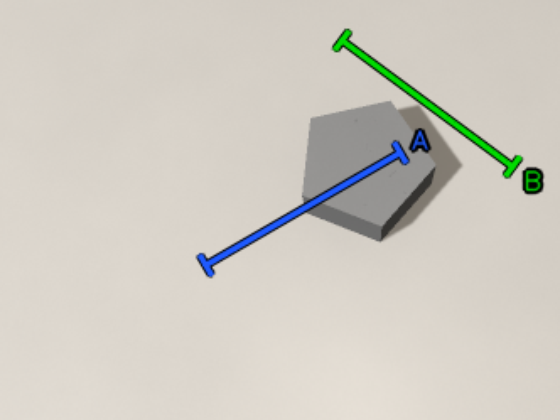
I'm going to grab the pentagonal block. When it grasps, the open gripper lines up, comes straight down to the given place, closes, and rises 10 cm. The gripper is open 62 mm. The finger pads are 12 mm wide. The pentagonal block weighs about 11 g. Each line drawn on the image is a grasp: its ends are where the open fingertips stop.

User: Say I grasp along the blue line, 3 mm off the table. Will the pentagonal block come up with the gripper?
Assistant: No.
